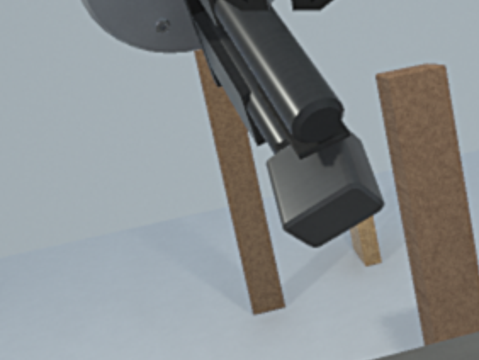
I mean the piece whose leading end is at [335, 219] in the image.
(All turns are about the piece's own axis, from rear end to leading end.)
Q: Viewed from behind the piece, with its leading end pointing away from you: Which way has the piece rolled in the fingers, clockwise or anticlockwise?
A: Clockwise
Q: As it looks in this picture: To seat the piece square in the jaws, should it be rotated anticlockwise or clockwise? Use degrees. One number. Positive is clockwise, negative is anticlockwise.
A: 26
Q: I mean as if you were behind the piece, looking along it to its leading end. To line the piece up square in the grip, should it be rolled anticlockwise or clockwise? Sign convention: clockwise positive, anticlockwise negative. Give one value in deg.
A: -26
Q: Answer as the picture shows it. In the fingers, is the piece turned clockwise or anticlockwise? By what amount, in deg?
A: Anticlockwise, 26 degrees
